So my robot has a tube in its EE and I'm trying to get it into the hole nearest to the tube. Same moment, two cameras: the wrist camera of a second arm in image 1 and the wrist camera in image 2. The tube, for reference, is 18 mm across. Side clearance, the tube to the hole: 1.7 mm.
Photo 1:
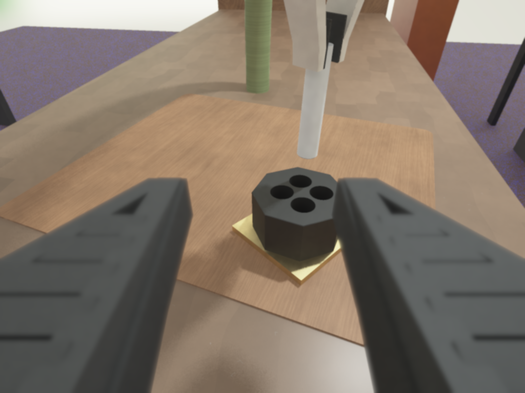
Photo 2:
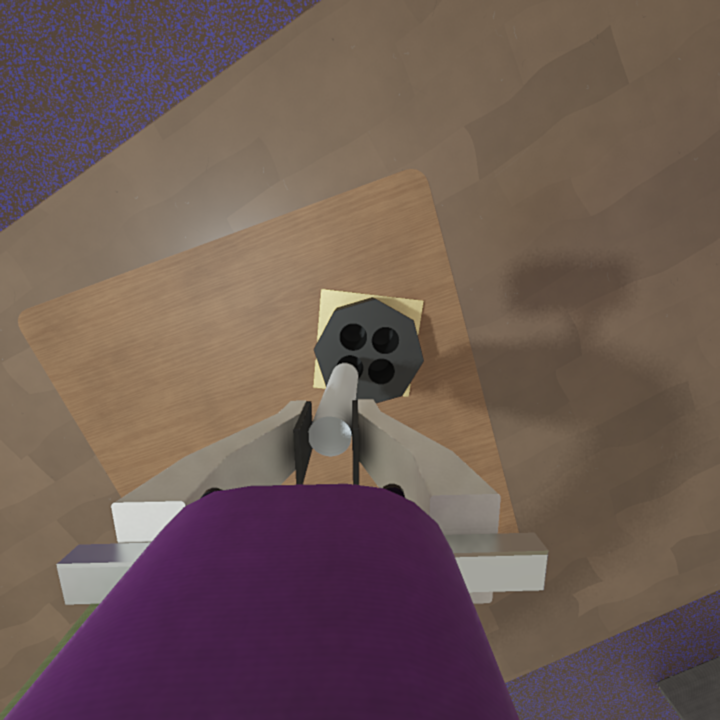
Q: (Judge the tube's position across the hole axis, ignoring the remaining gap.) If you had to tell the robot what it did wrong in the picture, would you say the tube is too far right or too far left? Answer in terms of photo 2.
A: I'd say it's too far left.

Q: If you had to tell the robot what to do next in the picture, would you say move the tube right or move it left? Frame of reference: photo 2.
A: I'd say move it right.

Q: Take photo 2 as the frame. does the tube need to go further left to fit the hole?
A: no

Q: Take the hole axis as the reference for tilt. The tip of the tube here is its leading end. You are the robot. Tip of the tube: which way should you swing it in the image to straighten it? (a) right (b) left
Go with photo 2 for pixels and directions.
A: b

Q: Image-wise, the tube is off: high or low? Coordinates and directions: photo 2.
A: High

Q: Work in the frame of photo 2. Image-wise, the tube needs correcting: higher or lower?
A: Lower

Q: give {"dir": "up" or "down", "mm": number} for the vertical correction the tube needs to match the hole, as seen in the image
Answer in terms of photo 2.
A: {"dir": "down", "mm": 2.4}
